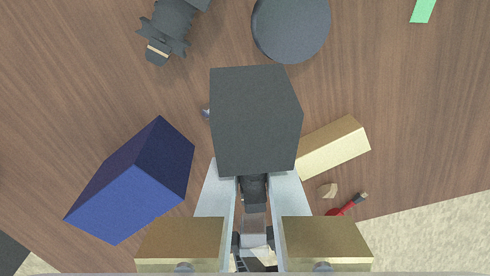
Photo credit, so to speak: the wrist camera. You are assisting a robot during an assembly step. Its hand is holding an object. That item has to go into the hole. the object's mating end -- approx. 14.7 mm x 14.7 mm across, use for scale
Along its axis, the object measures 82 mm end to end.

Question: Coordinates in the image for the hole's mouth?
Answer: (253, 223)
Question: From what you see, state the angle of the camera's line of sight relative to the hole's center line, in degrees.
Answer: 36
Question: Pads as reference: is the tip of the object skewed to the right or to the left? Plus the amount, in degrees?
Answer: 0°
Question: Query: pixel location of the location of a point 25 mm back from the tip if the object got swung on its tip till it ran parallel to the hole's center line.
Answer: (251, 167)
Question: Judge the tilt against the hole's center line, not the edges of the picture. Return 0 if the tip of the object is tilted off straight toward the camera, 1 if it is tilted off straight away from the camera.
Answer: 1
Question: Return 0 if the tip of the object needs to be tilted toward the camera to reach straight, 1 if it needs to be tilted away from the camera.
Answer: 0
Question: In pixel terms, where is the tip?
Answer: (252, 197)
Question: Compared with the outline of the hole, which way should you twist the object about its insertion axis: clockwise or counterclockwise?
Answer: Twist it clockwise.
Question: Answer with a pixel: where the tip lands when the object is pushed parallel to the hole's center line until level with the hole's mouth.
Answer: (253, 223)
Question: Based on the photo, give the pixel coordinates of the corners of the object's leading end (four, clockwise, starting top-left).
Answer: (243, 190), (259, 189), (261, 203), (245, 205)
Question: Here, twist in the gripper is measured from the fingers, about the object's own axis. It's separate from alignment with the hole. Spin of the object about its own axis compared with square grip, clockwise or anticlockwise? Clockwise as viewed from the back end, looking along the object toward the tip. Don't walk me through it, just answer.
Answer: anticlockwise
